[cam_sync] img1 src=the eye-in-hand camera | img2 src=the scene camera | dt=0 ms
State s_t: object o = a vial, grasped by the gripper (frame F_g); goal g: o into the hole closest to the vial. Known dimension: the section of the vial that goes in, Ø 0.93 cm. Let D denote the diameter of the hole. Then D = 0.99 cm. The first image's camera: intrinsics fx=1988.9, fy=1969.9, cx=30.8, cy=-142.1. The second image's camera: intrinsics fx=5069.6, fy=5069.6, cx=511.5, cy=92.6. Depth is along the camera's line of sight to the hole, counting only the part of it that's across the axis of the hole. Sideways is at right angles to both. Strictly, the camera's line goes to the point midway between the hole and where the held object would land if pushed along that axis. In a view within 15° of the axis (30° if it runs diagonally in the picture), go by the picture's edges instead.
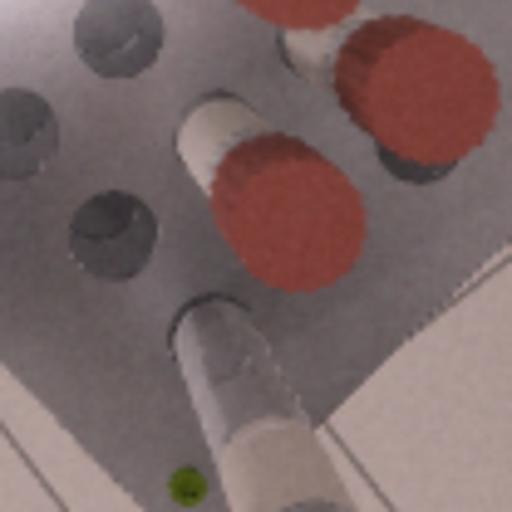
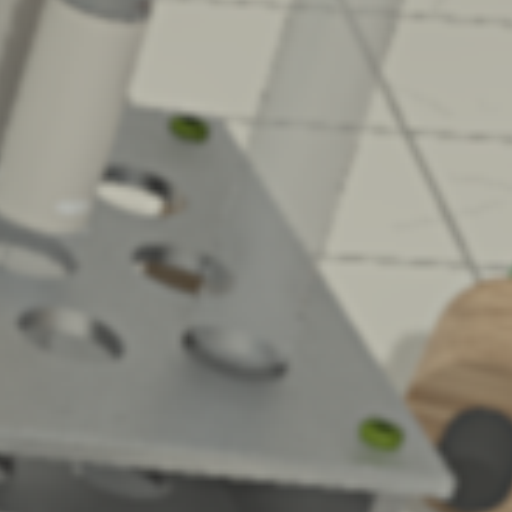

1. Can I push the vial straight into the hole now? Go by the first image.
Yes. It's lined up and straight, so push it straight in.
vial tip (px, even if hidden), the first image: [216, 340]
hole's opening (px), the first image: [213, 338]
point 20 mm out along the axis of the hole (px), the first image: [241, 389]
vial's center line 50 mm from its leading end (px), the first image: [286, 496]
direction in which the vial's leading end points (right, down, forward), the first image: [-0.02, -0.02, 1.00]
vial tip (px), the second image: [238, 343]
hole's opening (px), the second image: [234, 353]
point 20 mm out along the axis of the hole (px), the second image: [298, 156]
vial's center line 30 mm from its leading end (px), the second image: [332, 46]
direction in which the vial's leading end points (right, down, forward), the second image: [-0.29, 0.88, 0.38]
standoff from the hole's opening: 1.0 mm
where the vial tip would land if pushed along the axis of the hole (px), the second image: [235, 353]
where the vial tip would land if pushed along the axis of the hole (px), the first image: [215, 338]
